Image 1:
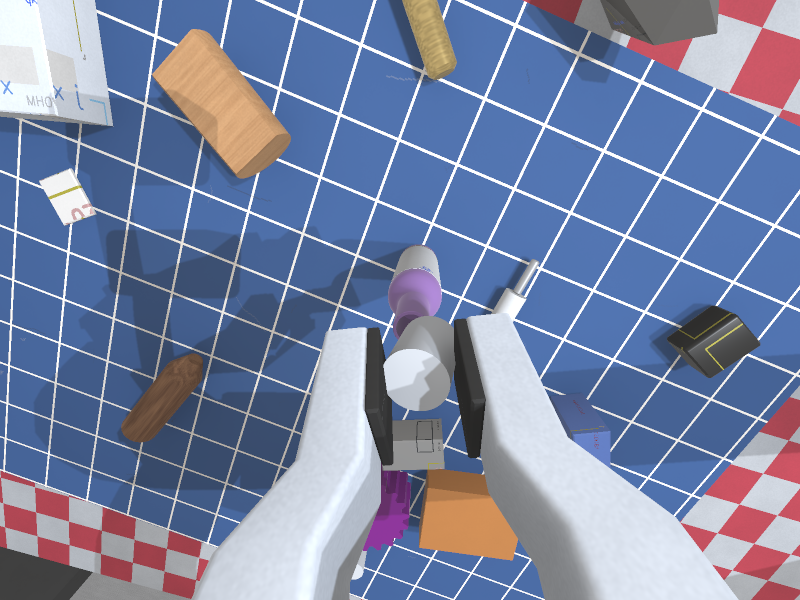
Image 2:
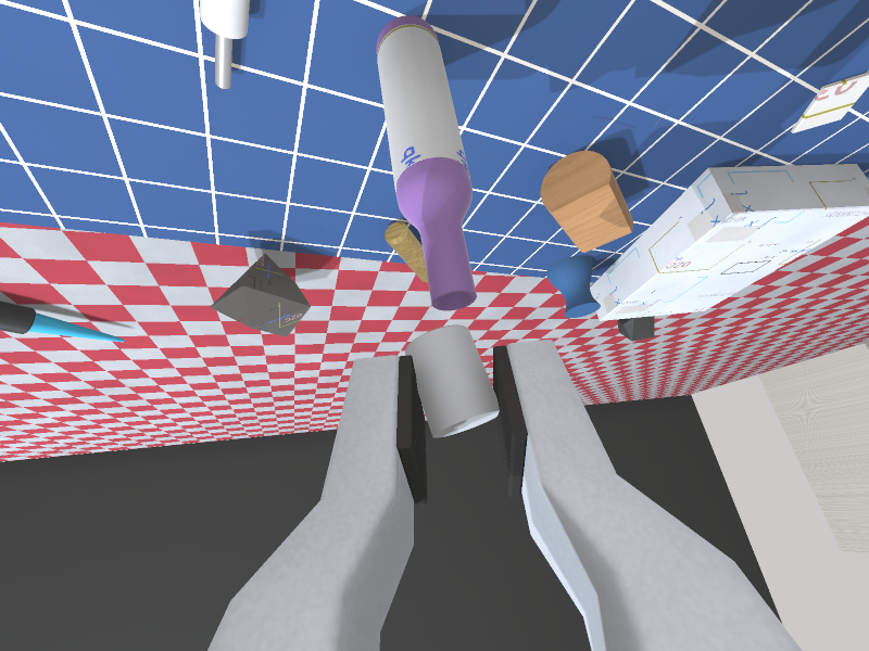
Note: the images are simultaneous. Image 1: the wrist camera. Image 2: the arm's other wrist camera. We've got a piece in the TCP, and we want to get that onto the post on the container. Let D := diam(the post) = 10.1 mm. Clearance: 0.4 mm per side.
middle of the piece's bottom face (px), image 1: [430, 342]
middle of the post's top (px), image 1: [411, 328]
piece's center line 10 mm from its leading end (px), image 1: [422, 361]
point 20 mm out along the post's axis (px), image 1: [407, 363]
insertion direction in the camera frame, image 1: [0.07, -0.30, 0.95]
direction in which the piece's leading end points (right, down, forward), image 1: [0.25, -0.32, 0.91]
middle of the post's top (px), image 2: [454, 301]
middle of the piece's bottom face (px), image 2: [437, 341]
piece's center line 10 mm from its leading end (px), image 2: [453, 384]
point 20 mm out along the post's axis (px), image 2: [470, 389]
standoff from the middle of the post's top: 8.7 mm
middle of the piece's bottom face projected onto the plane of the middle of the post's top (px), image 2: [431, 304]
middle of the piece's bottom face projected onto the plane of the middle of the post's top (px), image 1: [430, 328]
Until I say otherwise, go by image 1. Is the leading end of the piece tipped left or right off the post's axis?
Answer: right
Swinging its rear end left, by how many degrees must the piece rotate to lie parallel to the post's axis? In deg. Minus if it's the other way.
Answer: -10
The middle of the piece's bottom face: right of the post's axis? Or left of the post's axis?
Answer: right
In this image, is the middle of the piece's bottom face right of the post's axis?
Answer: yes
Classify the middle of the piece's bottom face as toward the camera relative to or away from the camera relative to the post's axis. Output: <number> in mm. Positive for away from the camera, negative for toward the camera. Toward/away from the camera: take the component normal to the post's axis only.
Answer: -0.2
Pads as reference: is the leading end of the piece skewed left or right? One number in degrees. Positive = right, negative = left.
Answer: 14
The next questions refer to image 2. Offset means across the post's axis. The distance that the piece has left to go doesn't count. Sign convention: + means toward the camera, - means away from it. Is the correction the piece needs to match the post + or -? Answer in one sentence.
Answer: The correction is -.
